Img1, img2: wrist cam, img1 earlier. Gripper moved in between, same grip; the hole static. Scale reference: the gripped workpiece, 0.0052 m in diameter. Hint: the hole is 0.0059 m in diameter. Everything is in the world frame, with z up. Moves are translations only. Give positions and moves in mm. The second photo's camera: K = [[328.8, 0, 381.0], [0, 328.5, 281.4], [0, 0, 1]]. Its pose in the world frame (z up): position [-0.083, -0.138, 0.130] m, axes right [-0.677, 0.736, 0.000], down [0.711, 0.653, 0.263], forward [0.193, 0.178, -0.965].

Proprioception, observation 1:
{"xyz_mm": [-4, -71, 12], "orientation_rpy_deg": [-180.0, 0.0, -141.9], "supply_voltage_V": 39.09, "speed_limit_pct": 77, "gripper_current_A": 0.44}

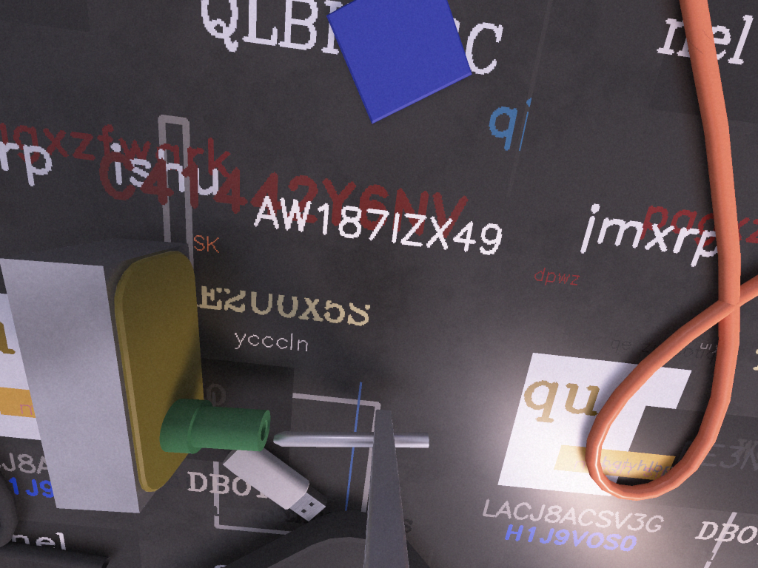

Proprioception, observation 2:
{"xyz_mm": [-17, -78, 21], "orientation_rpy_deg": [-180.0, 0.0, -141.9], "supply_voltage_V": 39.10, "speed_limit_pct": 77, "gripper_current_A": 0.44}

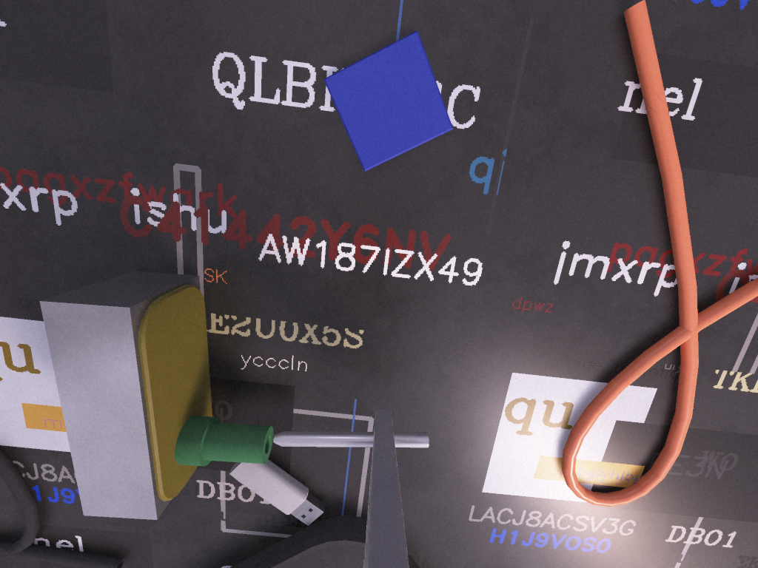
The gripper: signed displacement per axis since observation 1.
[-13, -7, 9]
